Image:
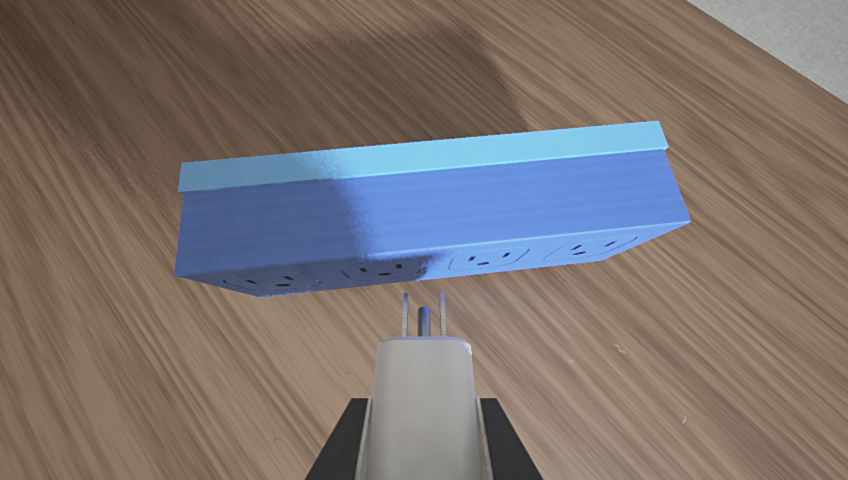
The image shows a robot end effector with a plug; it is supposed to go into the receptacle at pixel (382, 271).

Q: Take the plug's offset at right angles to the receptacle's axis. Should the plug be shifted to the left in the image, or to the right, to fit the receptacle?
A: It should be shifted to the left.

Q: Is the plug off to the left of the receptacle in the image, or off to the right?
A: It's off to the right.

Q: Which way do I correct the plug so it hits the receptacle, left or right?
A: left

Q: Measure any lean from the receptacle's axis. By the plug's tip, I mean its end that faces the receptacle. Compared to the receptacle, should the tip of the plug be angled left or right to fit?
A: Left.

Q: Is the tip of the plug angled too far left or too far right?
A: Too far right

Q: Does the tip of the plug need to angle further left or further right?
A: Further left

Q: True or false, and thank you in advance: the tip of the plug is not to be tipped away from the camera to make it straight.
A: True

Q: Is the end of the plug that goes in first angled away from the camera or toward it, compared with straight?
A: away
